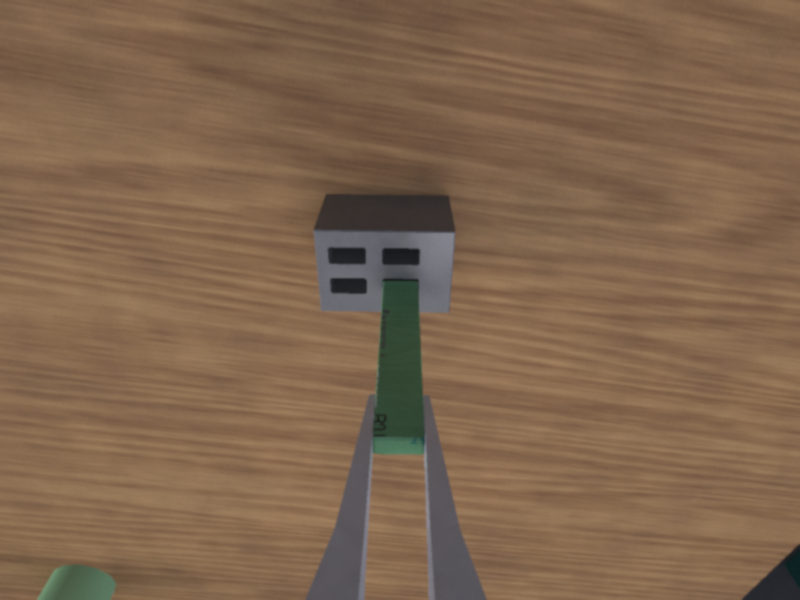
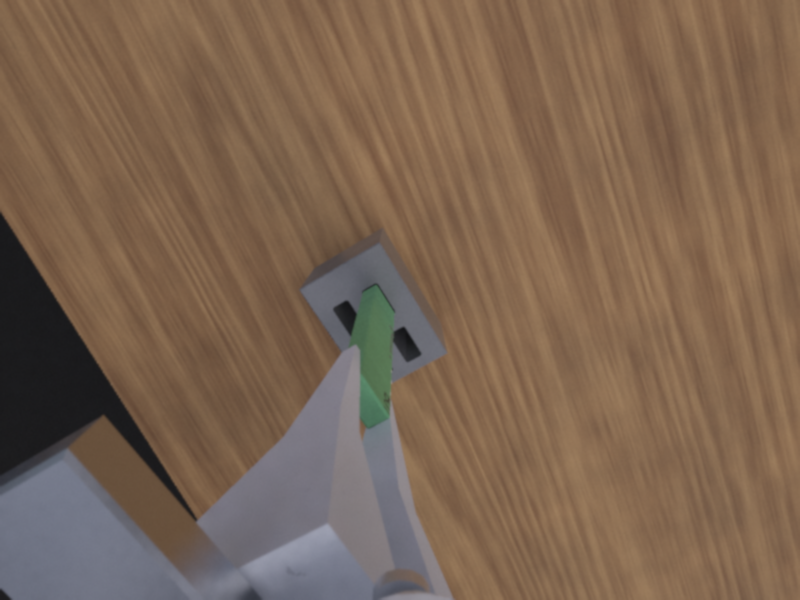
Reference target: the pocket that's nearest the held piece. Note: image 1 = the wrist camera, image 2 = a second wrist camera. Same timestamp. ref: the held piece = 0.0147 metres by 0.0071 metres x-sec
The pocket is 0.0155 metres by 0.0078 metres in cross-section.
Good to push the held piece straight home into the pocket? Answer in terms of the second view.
Yes. It's lined up and straight, so push it straight in.

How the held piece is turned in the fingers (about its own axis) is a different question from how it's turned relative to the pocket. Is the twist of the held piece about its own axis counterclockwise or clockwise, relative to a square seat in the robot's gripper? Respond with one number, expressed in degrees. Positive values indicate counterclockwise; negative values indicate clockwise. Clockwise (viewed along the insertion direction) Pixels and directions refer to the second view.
0

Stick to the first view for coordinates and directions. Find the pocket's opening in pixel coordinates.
(400, 286)

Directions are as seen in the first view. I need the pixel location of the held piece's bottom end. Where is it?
(400, 287)

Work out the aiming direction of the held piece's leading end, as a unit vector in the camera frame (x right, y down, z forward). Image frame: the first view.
[0.01, -0.55, 0.84]

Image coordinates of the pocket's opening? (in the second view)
(378, 302)

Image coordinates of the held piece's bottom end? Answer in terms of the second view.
(378, 302)

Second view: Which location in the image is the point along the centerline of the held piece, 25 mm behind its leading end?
(375, 323)

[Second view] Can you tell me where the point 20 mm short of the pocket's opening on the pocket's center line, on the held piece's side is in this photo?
(376, 318)

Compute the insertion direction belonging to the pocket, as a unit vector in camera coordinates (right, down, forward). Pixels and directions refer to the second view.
[0.00, -0.29, 0.96]

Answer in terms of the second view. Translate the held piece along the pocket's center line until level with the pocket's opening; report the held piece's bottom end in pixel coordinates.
(378, 302)

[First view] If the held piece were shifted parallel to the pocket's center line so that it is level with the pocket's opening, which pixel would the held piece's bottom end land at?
(400, 286)

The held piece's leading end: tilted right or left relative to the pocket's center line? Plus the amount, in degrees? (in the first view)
0°
